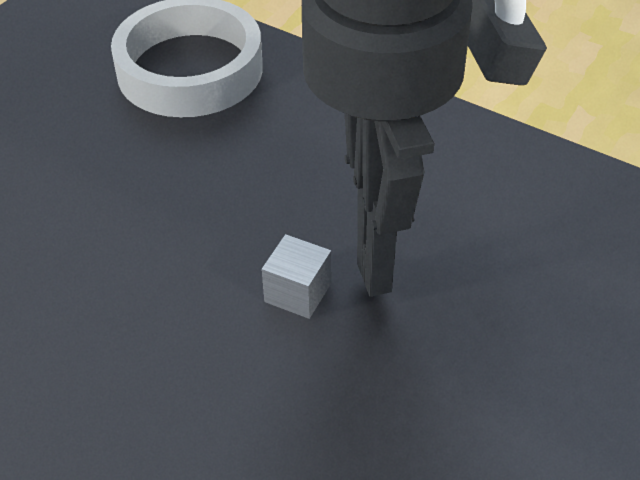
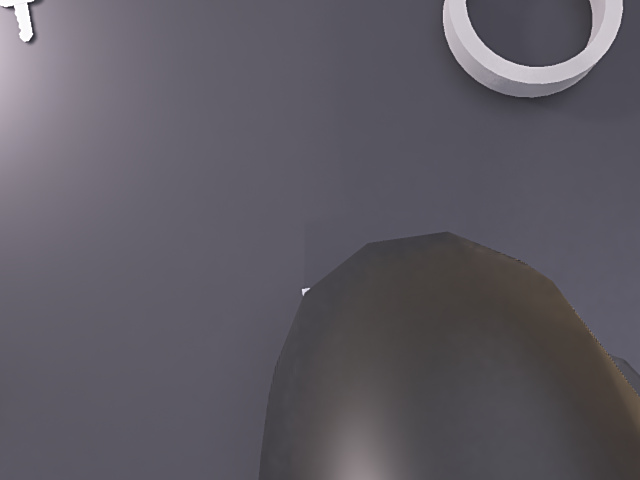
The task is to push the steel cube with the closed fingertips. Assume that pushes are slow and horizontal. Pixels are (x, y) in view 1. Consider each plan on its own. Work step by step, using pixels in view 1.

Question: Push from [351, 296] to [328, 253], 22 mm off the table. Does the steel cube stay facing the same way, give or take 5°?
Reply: Center of mass: [297, 276]
Looking along the push, its line passes 18 mm right of the center of mass.
Pushing on the right turns it counterclockwise.
Answer: No.

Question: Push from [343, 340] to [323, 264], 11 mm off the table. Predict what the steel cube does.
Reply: Center of mass: [297, 276]
Looking along the push, its line passes 15 mm right of the center of mass.
Pushing on the right turns it counterclockwise.
Answer: It slides, and turns counterclockwise by about 35° (seen from above).

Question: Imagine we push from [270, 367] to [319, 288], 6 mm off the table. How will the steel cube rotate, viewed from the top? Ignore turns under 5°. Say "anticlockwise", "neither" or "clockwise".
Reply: Center of mass: [297, 276]
Looking along the push, its line passes 11 mm right of the center of mass.
Pushing on the right turns it counterclockwise.
Answer: anticlockwise

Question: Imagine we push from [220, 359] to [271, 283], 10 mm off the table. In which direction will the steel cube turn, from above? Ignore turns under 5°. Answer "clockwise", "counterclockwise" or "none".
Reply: Center of mass: [297, 276]
Looking along the push, its line passes 11 mm left of the center of mass.
Pushing on the left turns it clockwise.
Answer: clockwise

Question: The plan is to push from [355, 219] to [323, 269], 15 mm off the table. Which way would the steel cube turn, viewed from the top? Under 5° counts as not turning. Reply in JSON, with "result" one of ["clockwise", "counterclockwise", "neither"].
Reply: Center of mass: [297, 276]
Looking along the push, its line passes 11 mm left of the center of mass.
Pushing on the left turns it clockwise.
Answer: {"result": "clockwise"}

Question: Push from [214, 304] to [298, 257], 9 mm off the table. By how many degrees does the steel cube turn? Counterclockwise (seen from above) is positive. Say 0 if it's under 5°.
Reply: Center of mass: [297, 276]
Looking along the push, its line passes 13 mm left of the center of mass.
Pushing on the left turns it clockwise.
Answer: -49

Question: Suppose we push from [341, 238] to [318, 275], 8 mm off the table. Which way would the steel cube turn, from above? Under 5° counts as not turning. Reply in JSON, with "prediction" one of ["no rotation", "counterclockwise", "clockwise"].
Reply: Center of mass: [297, 276]
Looking along the push, its line passes 8 mm left of the center of mass.
Pushing on the left turns it clockwise.
Answer: {"prediction": "clockwise"}

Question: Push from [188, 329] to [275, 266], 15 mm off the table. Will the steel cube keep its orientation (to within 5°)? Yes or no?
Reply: Center of mass: [297, 276]
Looking along the push, its line passes 12 mm left of the center of mass.
Pushing on the left turns it clockwise.
Answer: No
